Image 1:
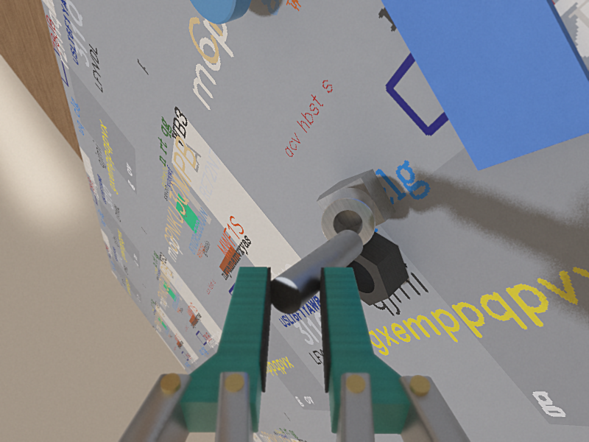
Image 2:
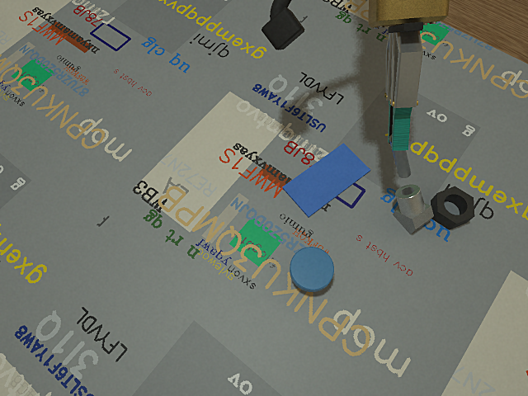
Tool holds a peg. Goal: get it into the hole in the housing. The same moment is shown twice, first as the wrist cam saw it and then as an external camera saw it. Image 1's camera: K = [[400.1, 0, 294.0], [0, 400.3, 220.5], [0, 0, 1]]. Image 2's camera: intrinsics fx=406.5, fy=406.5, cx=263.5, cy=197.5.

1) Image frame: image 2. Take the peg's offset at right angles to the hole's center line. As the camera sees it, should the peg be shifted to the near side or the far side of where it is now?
the near side

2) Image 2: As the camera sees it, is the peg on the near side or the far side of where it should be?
the far side

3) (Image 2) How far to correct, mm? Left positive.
2.3 mm

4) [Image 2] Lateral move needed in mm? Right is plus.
-2.3 mm

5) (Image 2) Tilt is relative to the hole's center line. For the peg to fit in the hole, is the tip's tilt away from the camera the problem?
Yes
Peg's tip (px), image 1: (349, 243)
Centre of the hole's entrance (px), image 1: (347, 224)
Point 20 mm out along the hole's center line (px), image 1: (345, 238)
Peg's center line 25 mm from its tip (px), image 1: (323, 264)
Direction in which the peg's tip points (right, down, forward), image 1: [0.50, -0.26, 0.83]
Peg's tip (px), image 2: (404, 173)
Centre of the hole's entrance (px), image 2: (407, 191)
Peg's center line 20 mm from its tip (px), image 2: (401, 160)
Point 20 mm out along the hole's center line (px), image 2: (402, 175)
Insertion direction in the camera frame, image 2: [0.40, 0.80, 0.44]
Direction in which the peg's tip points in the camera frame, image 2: [0.40, 0.59, 0.70]
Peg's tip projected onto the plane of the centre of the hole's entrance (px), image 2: (409, 189)
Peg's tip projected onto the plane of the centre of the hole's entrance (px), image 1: (351, 229)

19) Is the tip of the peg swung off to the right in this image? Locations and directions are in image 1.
Yes.
